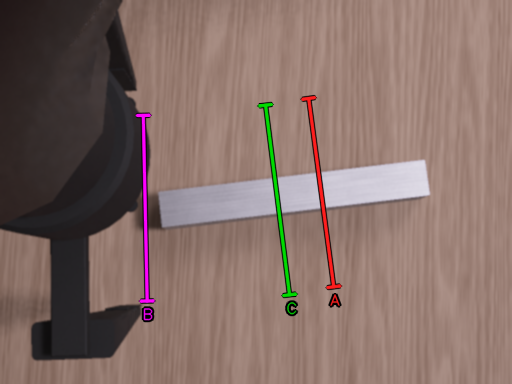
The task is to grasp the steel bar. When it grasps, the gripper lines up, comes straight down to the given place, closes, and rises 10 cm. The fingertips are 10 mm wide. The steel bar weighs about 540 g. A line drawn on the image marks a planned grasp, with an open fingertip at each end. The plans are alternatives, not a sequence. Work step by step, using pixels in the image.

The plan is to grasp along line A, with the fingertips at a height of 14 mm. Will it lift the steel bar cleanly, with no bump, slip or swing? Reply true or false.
Open fingertips: [308, 98] and [333, 286]
Way in: clear.
The fingers overlap it by 10 mm from their tips.
Width at the pads: 19 mm
Once gripped, the pads press on it head-on.
Weight: about 540 g
Center of mass: [292, 195], 16 mm horizontally from the middle of where it's gripped
The pads can hold that.
Answer: true

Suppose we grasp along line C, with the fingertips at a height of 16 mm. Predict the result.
Open fingertips: [265, 105] and [289, 294]
Way in: clear.
The fingers overlap it by 8 mm from their tips.
Width at the pads: 19 mm
Once gripped, the pads press on it head-on.
Weight: about 540 g
Center of mass: [292, 195], 9 mm horizontally from the middle of where it's gripped
The pads can hold that.
Answer: It's held firmly, and lifts cleanly.
